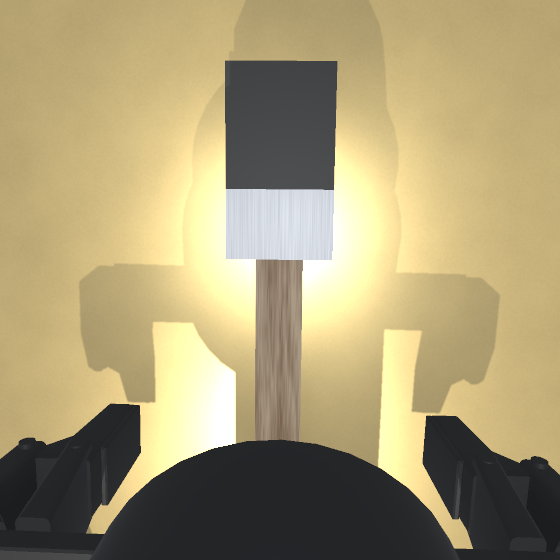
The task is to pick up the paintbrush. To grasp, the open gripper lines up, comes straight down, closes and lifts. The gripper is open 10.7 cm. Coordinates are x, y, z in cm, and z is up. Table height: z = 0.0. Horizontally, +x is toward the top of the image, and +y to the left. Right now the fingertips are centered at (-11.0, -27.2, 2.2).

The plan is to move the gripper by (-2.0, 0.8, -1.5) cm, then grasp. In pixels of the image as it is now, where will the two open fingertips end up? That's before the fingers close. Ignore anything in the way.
(136, 457) and (391, 466)

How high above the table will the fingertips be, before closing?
0.7 cm

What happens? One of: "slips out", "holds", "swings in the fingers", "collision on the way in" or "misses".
holds
